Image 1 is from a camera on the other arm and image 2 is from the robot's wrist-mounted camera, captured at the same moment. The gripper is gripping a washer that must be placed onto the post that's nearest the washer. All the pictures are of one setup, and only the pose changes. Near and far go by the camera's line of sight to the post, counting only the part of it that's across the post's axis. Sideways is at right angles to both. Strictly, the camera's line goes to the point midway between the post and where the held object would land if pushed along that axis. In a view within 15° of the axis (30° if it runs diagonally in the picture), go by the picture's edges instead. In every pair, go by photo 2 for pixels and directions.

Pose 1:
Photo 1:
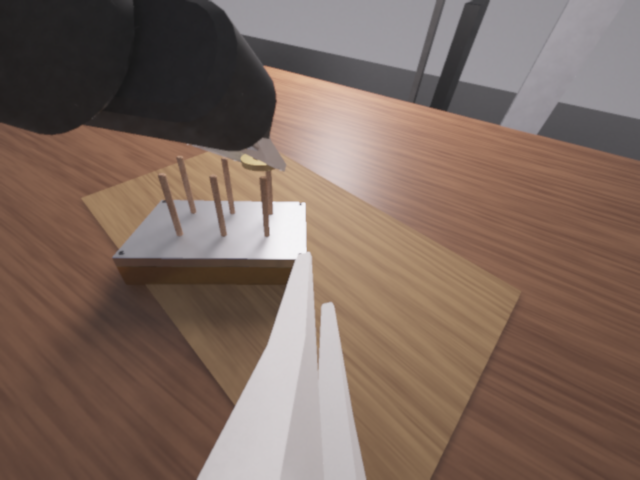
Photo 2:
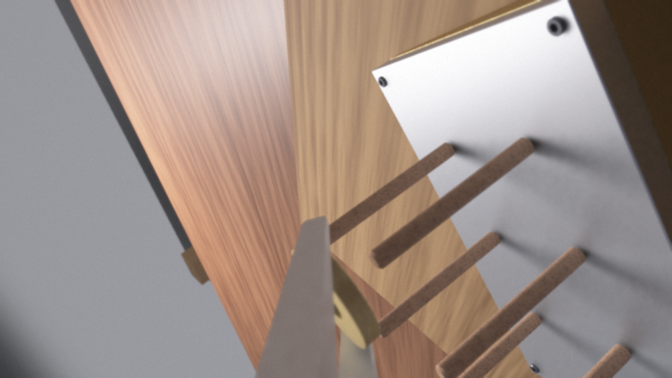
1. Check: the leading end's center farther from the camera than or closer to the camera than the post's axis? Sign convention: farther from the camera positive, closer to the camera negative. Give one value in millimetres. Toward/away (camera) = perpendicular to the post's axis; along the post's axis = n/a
0.1

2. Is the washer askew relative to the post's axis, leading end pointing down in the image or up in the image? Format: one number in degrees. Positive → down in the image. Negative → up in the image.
0

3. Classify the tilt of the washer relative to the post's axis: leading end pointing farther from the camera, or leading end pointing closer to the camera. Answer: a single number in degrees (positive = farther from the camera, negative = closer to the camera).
0
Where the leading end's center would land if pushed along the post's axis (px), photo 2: (374, 262)
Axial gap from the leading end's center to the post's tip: 10.9 mm

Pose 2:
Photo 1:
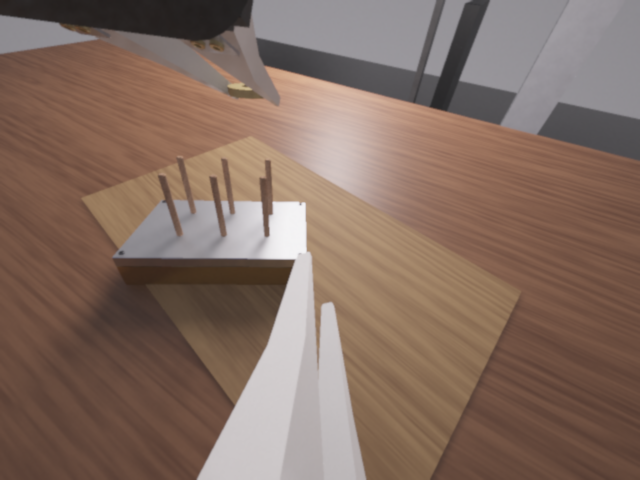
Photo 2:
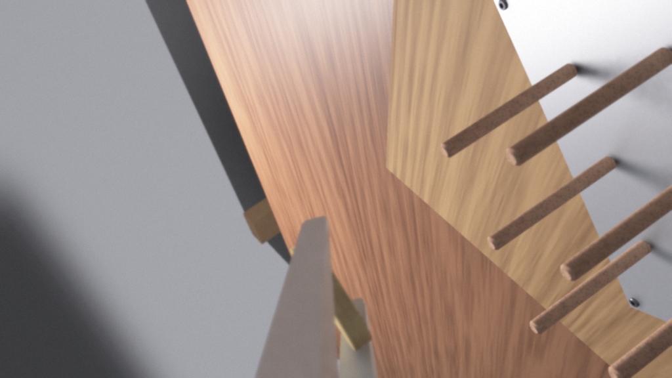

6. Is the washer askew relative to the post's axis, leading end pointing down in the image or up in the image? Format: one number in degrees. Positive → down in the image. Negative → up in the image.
0

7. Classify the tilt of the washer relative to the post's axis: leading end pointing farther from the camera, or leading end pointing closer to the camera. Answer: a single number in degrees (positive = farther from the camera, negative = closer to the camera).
0
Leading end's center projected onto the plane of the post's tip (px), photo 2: (517, 168)
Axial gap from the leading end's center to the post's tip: 61.2 mm

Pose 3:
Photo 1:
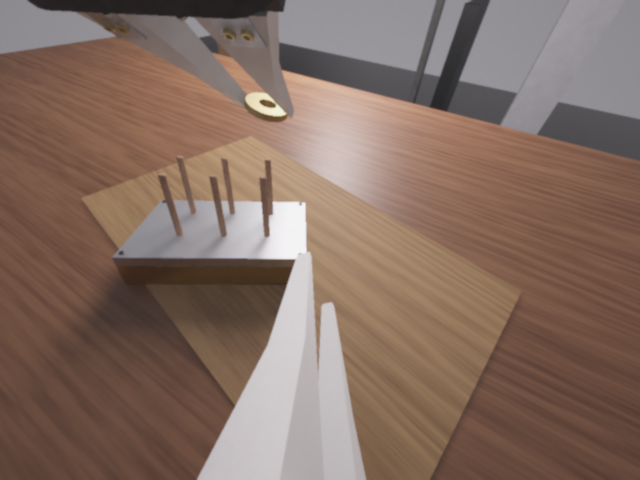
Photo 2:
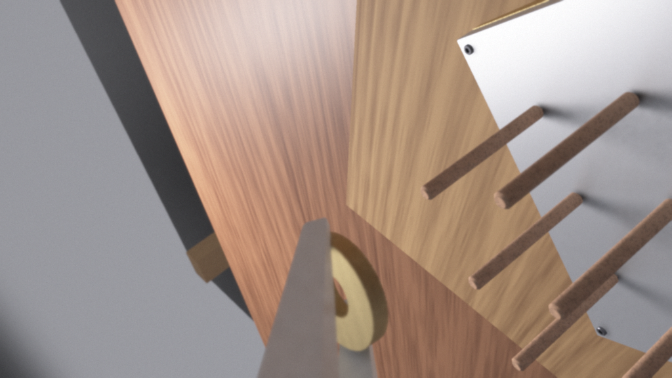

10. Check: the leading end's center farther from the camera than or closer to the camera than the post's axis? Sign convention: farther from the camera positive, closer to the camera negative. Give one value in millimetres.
1.3

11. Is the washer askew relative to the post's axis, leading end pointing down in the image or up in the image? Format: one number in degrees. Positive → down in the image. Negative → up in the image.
7

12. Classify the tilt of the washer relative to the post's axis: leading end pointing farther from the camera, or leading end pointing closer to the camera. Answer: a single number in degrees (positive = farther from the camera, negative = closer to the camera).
18
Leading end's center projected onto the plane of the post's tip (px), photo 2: (481, 184)
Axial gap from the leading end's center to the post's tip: 50.3 mm

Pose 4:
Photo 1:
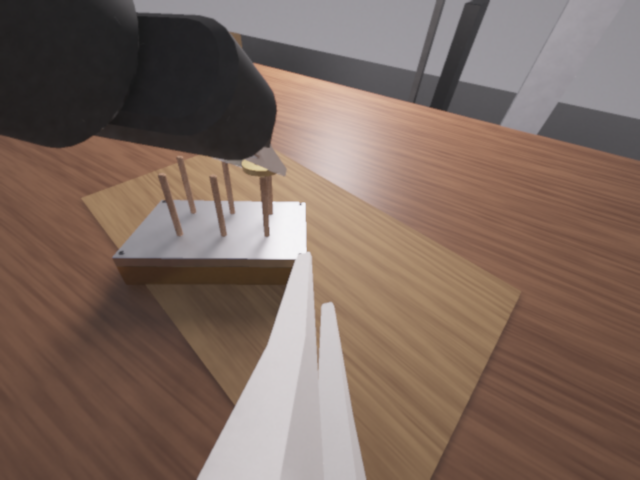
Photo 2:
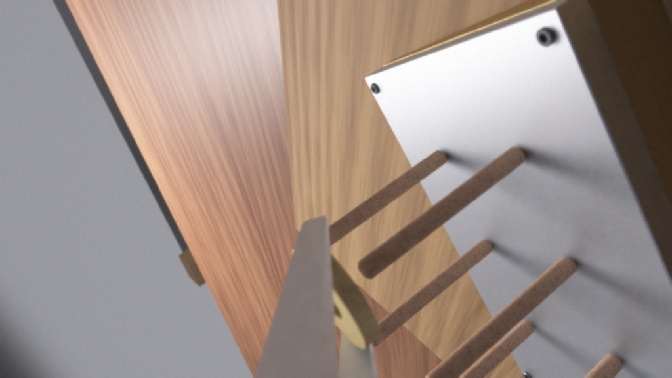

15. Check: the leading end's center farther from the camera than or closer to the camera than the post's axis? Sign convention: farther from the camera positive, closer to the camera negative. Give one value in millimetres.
0.0

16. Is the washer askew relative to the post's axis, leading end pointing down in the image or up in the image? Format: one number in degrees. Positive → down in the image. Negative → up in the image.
0

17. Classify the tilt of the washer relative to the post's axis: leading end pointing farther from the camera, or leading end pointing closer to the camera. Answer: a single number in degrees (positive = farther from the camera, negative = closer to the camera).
0
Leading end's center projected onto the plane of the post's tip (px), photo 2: (362, 272)
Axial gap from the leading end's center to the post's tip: 6.7 mm
